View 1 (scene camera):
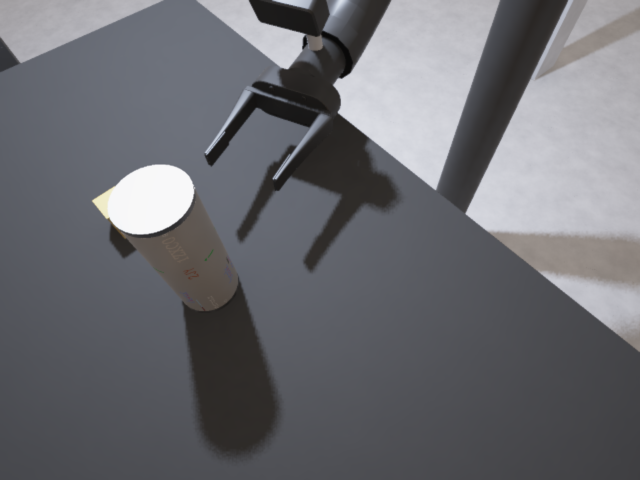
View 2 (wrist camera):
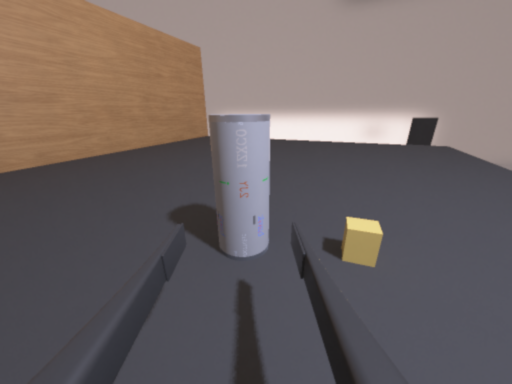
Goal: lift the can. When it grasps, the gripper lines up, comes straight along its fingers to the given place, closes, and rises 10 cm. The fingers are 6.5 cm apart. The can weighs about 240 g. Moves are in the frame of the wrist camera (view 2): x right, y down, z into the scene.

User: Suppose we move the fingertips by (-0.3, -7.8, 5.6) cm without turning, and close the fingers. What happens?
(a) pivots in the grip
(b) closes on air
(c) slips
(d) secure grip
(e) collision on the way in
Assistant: d

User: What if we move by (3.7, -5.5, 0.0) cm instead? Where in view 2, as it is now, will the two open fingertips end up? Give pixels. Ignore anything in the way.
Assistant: (245, 144) and (351, 142)

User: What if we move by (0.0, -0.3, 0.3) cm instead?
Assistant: (186, 229) and (290, 227)

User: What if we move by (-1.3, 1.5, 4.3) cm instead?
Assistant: (187, 242) and (266, 240)
